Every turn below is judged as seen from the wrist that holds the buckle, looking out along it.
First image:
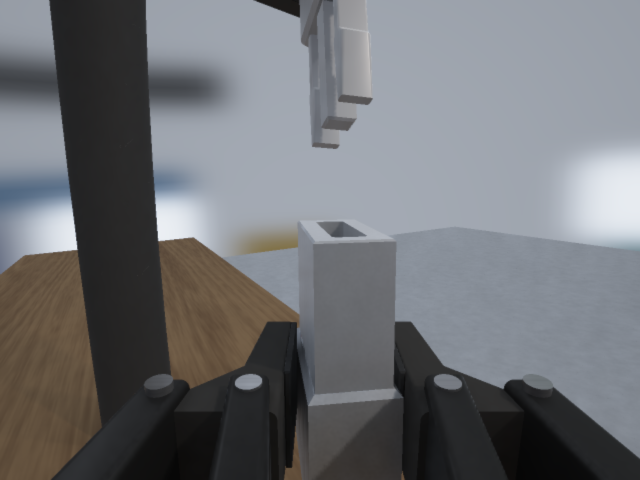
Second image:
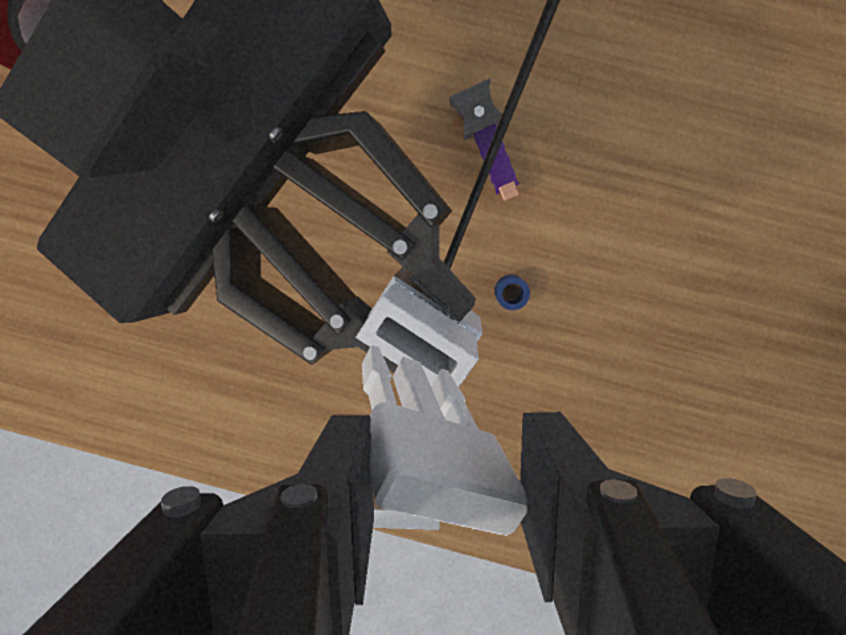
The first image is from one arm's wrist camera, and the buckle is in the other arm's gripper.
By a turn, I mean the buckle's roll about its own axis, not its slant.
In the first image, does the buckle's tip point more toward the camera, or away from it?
Toward
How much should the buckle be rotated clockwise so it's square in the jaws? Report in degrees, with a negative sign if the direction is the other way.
-26.9
